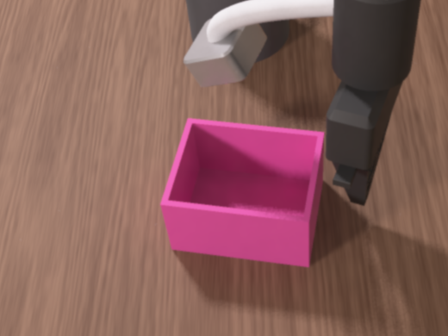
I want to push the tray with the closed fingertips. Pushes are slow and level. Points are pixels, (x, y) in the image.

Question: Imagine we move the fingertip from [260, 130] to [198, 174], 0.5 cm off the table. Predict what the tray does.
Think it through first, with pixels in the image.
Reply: In the image, it goes mostly left.
The center of mass is at [247, 195]. Projected to the push's height, it's at [249, 209].
The push's line passes above the center of mass.
Pushing left, above the center of mass, turns it counterclockwise.
Answer: It slides, and turns counterclockwise by about 30° (seen from above).
